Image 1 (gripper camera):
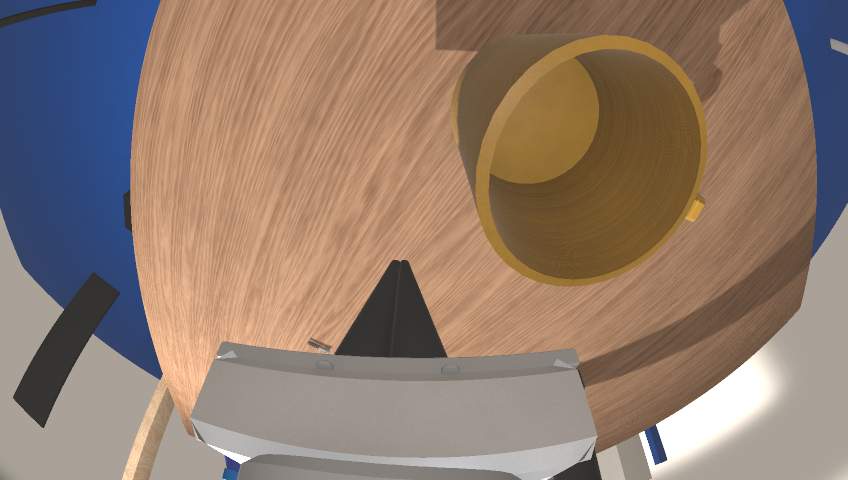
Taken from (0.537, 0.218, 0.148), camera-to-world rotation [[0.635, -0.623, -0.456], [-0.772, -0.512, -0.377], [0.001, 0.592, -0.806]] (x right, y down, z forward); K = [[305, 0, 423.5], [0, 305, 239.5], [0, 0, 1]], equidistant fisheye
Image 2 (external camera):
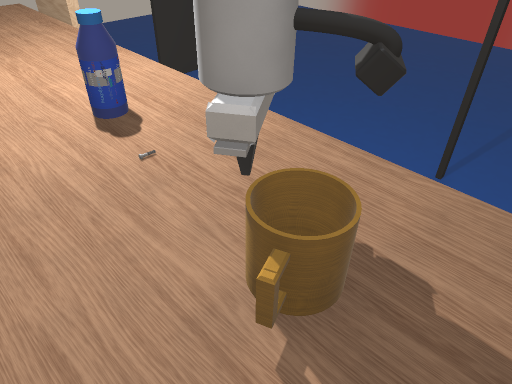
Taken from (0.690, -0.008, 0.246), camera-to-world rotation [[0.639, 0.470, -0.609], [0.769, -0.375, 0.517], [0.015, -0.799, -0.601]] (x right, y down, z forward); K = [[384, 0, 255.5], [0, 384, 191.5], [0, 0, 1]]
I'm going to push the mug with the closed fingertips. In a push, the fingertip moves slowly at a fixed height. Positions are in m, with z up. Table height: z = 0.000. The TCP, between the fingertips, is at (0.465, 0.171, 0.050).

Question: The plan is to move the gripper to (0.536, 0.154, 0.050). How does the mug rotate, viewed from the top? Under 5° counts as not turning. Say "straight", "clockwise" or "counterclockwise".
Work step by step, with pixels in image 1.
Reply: The push goes from (400, 266) to (555, 175).
In image 1, it goes mostly right.
The center of mass is at (567, 137). Projected to the push's height, it's at (586, 152).
The push's line passes through the center of mass.
Pushing right, through the center of mass, slides it with almost no turn.
Answer: straight

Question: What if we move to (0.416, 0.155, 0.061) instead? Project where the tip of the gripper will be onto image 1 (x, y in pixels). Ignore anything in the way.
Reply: (369, 349)

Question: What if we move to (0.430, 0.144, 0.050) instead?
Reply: (402, 329)
